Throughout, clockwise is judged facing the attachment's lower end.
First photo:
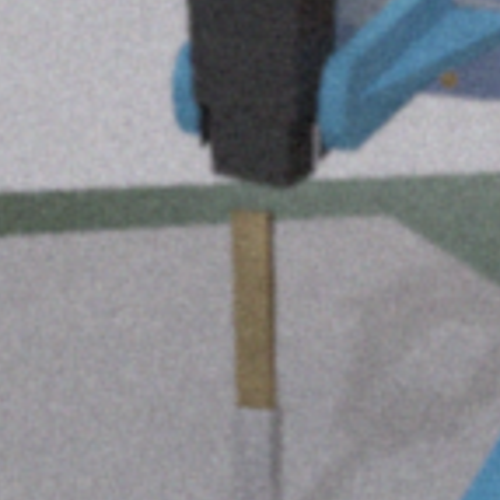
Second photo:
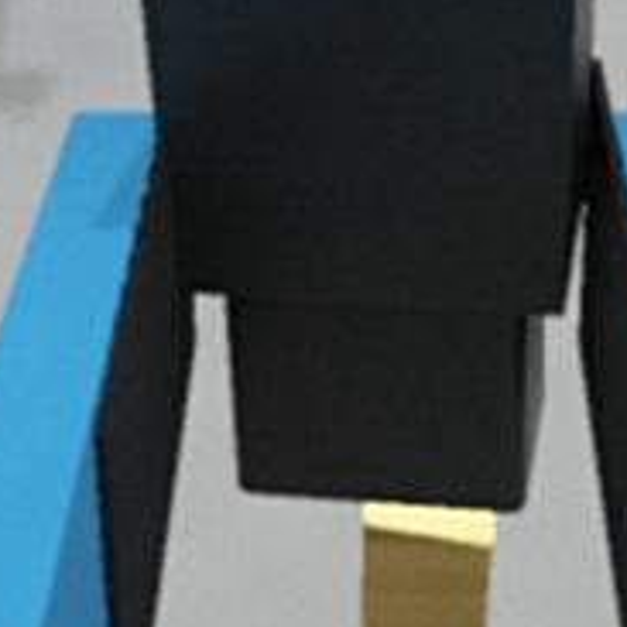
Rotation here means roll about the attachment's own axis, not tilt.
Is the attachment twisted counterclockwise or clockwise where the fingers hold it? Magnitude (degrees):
9° counterclockwise
